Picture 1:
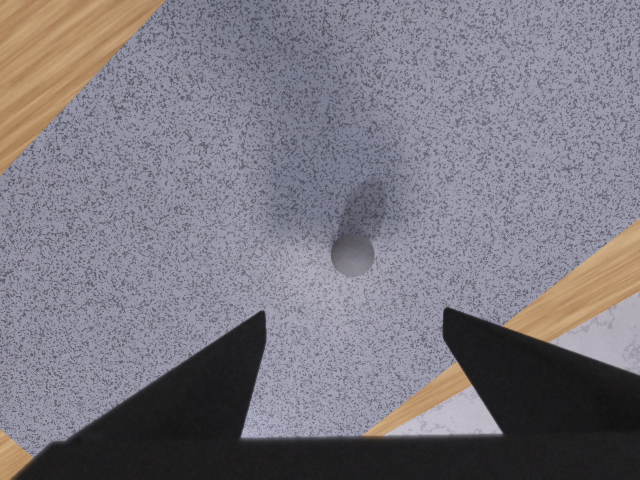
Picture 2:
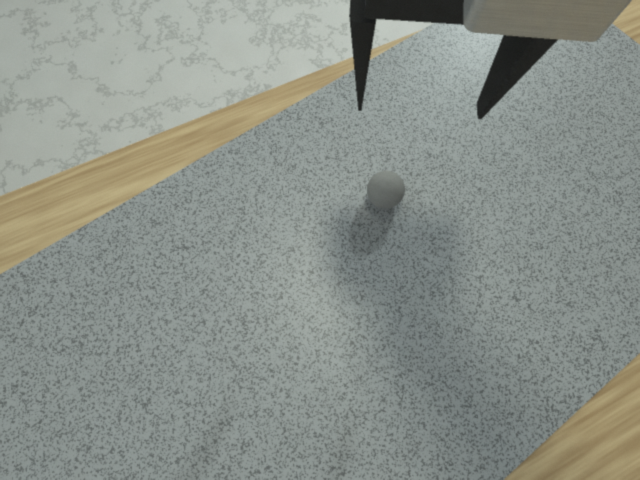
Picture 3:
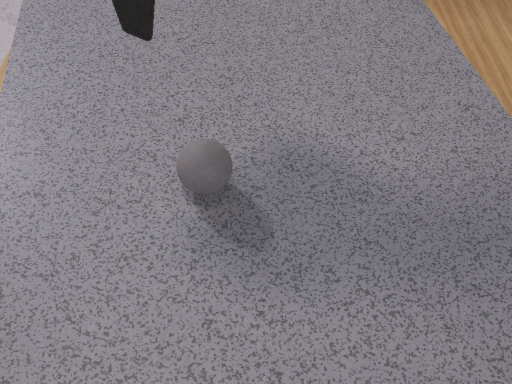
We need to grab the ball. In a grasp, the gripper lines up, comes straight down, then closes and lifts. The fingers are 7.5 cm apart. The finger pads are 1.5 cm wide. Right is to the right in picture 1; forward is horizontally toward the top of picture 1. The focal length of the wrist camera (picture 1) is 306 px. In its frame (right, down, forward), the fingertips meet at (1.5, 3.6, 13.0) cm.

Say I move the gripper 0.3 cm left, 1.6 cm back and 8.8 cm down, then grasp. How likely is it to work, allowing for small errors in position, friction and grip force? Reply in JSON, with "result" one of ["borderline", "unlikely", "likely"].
{"result": "unlikely"}
